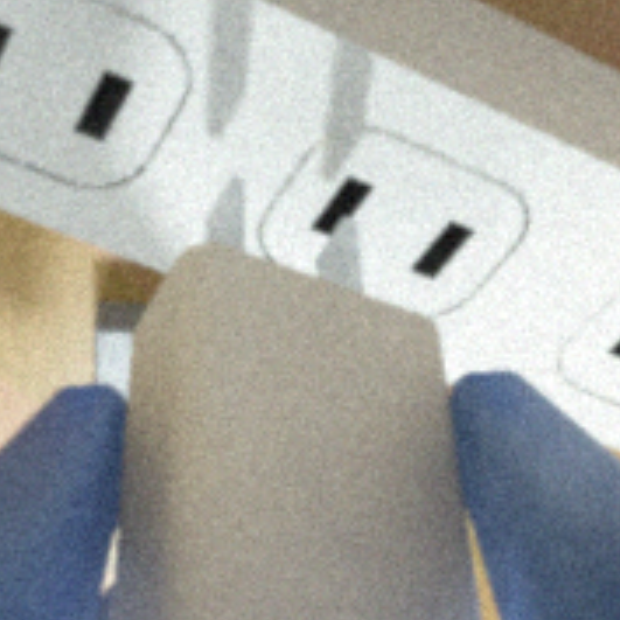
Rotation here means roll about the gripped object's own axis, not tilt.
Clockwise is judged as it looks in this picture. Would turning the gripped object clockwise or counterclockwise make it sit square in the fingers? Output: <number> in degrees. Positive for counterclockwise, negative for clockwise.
+28

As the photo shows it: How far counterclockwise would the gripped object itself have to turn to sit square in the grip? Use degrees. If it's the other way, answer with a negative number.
+28

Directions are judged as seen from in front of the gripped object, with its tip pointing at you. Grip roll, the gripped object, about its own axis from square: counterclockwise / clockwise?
Counterclockwise
